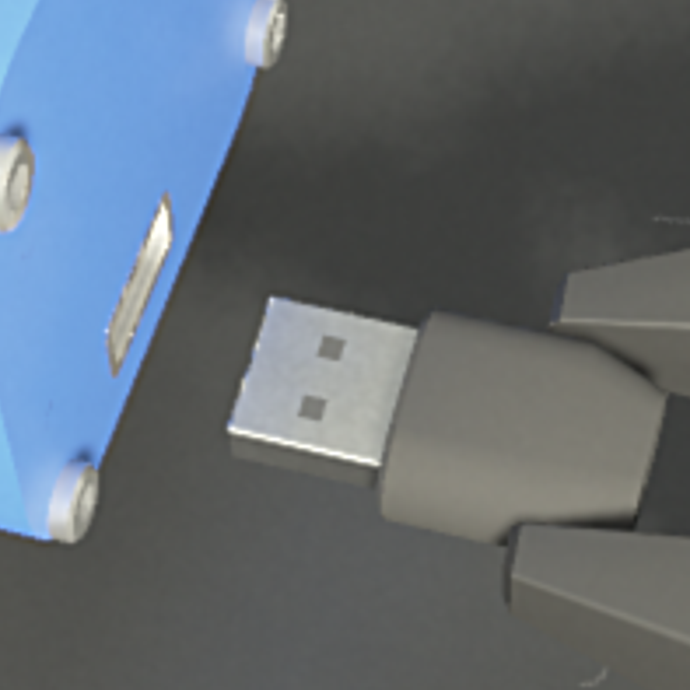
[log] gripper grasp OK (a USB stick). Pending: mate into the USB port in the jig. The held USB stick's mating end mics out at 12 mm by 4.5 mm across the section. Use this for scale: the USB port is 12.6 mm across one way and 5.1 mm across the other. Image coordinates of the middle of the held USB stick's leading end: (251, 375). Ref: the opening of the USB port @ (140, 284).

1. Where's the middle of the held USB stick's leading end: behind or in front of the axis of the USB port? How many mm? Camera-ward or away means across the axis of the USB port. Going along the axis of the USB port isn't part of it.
in front, 4.0 mm
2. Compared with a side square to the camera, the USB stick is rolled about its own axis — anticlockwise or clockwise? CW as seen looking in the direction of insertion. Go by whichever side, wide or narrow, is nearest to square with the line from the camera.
clockwise
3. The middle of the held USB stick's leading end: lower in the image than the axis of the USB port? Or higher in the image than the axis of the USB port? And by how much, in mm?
lower, 4.8 mm
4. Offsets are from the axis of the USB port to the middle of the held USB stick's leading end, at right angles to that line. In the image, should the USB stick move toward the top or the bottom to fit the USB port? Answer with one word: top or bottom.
top
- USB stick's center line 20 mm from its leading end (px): (506, 434)
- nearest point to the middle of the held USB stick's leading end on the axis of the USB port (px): (276, 317)
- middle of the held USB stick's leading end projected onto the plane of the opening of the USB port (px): (112, 341)
